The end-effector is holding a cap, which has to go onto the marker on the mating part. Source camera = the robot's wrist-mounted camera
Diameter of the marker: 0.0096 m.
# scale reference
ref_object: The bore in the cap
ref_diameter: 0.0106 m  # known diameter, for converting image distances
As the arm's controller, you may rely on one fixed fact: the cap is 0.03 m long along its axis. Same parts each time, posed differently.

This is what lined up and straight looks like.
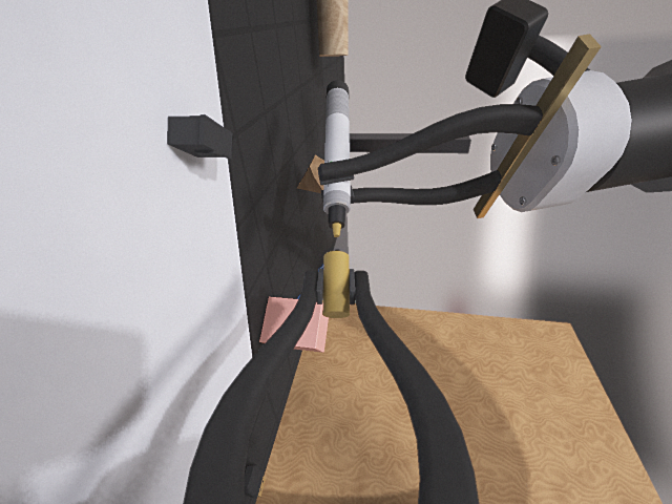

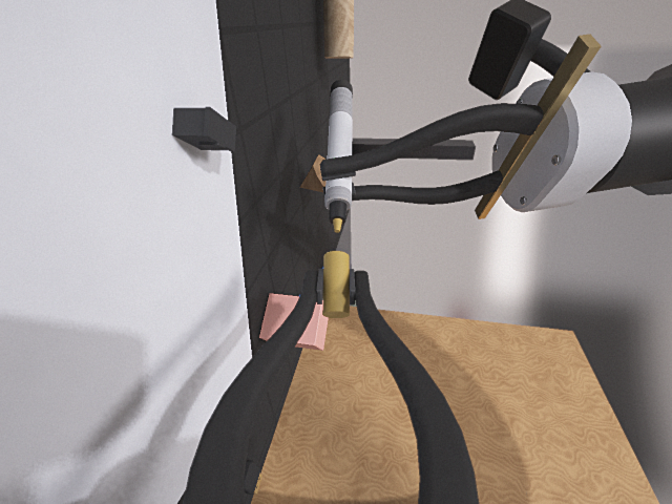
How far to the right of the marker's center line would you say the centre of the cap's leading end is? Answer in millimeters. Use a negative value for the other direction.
0
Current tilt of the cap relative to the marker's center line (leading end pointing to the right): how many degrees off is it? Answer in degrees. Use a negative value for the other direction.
-1
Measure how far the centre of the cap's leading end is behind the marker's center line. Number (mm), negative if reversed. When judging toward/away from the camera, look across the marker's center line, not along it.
0
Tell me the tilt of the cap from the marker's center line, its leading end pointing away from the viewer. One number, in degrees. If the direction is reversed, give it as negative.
-1
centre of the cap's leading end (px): (336, 256)
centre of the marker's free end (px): (337, 231)

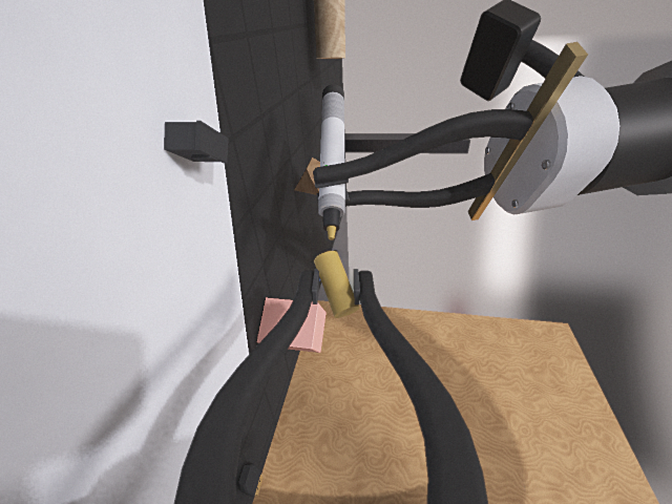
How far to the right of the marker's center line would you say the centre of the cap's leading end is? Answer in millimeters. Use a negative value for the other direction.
-3
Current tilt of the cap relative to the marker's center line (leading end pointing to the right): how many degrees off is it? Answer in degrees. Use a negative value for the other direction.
-20
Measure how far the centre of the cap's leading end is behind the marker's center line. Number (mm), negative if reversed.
-3
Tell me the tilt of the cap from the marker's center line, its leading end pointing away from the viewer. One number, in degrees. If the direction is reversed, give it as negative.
+1
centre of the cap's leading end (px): (325, 257)
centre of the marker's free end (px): (331, 238)

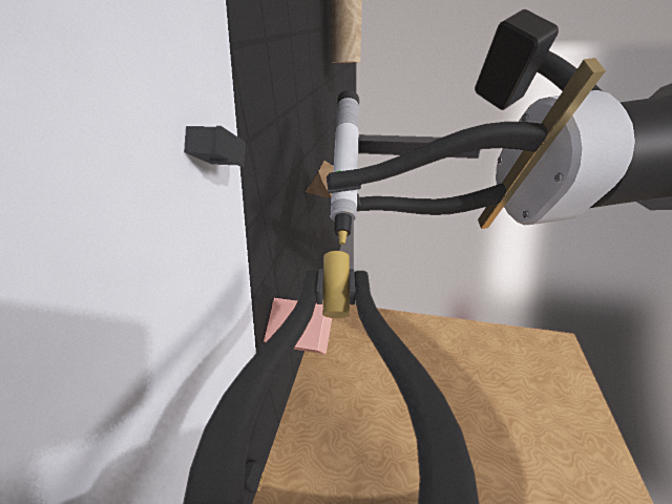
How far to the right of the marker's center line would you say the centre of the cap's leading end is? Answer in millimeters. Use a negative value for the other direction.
-3
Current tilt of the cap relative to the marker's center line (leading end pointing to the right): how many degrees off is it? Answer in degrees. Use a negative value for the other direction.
-2
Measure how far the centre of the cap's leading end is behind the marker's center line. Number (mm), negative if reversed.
-6
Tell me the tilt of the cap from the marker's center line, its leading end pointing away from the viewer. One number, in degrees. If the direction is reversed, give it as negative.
0
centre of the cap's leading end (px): (336, 256)
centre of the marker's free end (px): (342, 243)

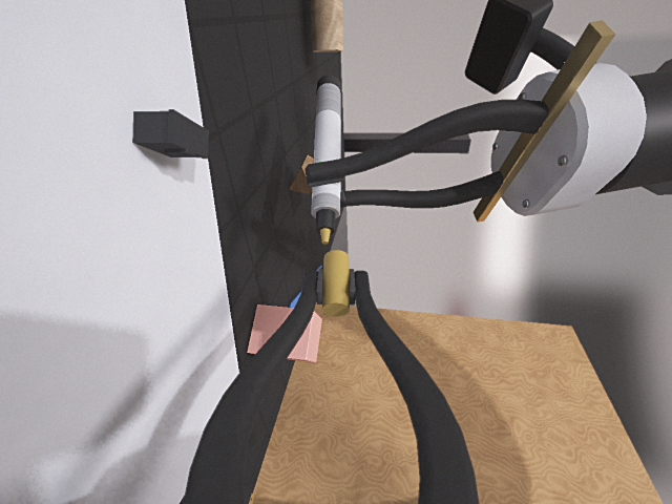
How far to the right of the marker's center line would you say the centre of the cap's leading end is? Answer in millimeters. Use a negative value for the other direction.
+6
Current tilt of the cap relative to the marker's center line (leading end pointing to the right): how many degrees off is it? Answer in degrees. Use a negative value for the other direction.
0
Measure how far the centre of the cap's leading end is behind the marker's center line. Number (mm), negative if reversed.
+12
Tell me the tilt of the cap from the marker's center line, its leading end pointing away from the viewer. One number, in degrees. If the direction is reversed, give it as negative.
+13
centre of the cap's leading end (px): (336, 257)
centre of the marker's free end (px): (325, 242)

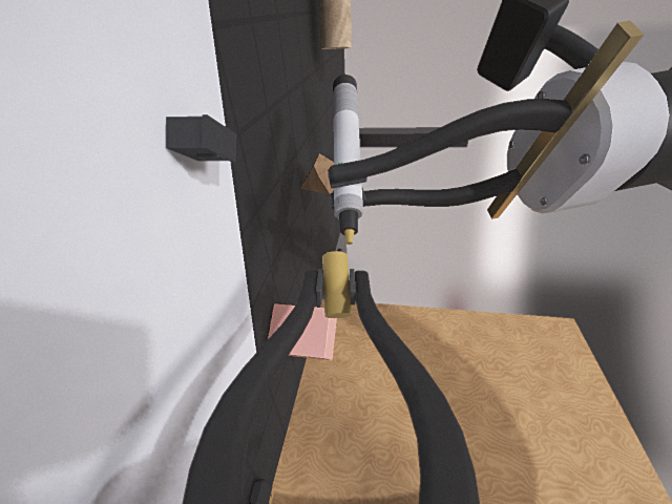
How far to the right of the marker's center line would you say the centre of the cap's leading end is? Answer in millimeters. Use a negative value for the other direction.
-7
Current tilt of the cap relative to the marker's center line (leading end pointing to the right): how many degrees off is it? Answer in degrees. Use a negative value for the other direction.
-3
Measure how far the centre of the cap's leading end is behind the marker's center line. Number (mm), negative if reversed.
+8
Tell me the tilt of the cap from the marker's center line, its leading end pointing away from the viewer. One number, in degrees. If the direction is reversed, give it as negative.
-3
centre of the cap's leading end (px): (334, 255)
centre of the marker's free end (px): (349, 243)
